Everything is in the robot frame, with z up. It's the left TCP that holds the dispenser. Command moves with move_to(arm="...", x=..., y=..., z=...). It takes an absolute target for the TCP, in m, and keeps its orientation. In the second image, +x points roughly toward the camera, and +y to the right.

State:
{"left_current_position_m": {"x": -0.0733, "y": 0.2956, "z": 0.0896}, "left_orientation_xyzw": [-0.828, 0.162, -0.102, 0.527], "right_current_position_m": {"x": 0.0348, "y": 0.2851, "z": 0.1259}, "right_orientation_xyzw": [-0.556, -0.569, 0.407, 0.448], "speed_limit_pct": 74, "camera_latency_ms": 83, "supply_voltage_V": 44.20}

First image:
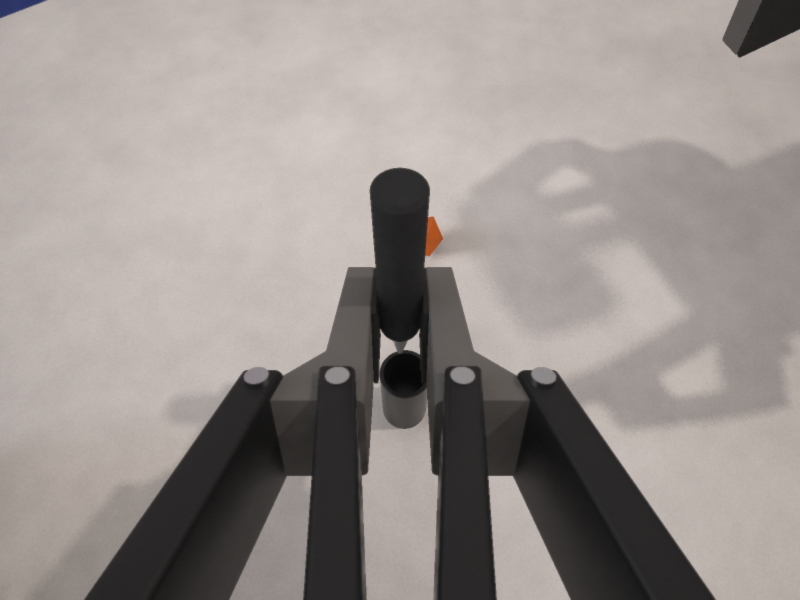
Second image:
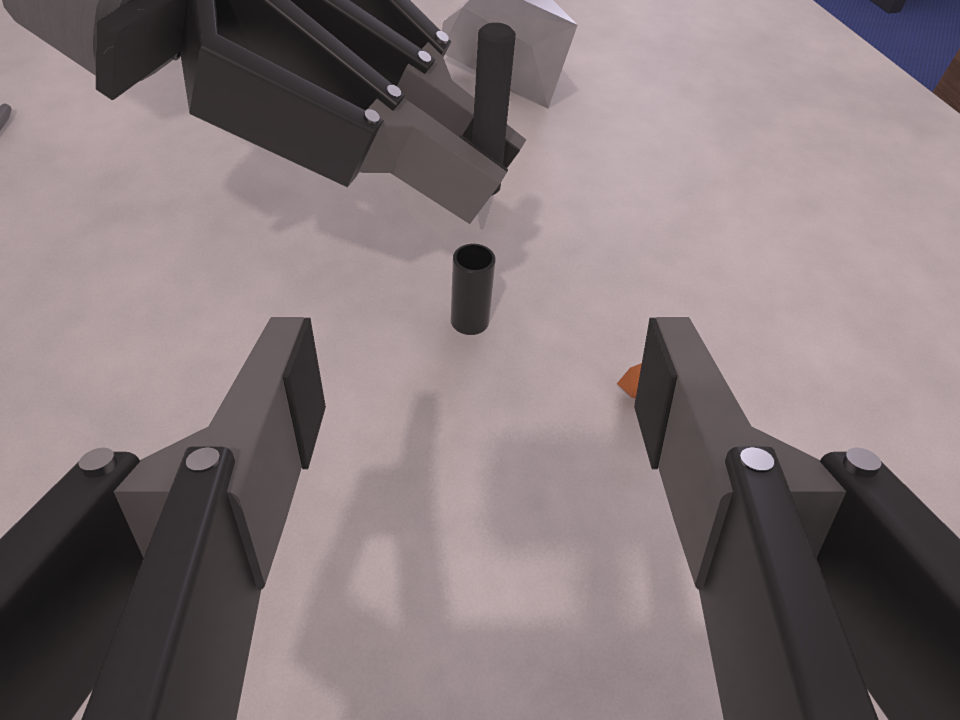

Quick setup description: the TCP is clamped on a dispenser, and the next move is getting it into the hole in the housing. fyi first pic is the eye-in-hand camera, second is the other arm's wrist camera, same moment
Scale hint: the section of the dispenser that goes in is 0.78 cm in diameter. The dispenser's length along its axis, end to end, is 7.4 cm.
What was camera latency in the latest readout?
83 ms

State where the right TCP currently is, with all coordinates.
{"x": 0.0348, "y": 0.2851, "z": 0.1259}

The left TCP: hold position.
move_to(arm="left", x=-0.0733, y=0.2956, z=0.0896)
